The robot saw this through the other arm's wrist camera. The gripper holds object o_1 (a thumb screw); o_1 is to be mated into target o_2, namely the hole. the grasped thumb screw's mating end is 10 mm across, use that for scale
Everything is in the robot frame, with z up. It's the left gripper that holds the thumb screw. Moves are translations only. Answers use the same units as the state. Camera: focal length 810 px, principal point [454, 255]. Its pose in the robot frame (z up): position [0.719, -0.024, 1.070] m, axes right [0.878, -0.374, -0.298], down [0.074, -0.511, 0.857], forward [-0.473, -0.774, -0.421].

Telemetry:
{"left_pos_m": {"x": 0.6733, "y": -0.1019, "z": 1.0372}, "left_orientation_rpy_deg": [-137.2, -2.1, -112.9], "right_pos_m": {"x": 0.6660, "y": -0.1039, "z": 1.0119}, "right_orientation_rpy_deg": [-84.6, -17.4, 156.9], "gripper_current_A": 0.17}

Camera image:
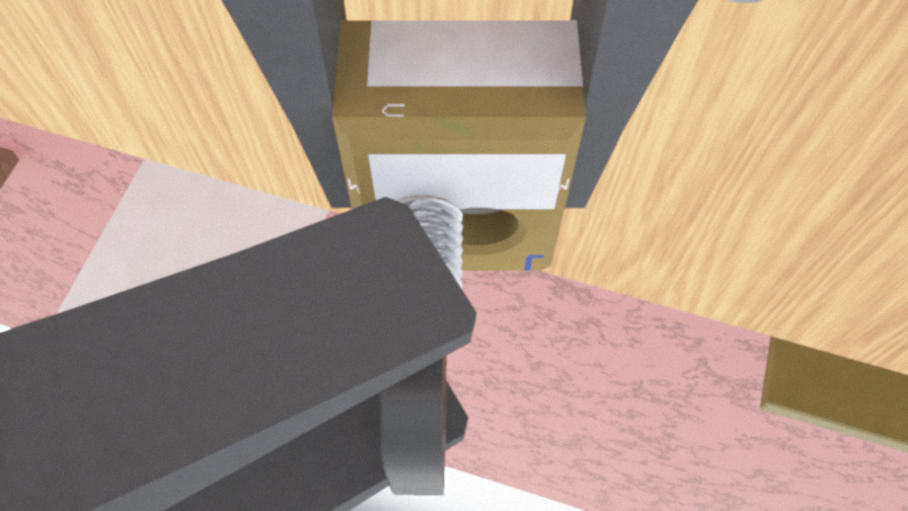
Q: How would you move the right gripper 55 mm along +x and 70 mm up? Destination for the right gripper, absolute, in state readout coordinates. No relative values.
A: {"x": 0.7210, "y": -0.1039, "z": 1.0819}
